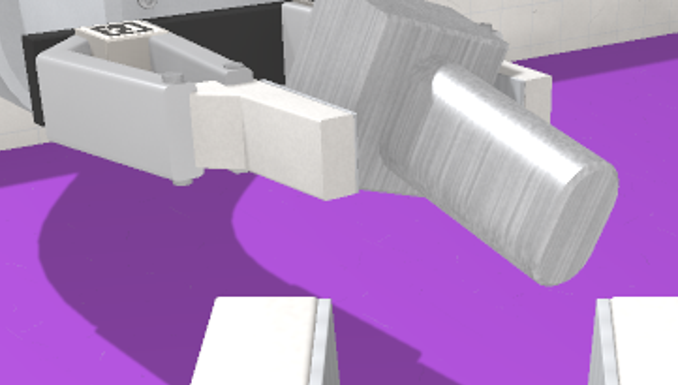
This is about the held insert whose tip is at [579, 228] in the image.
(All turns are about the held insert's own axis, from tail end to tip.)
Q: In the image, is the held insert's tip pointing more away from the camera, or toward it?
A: toward

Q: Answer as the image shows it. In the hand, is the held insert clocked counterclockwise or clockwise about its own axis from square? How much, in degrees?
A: 18° clockwise
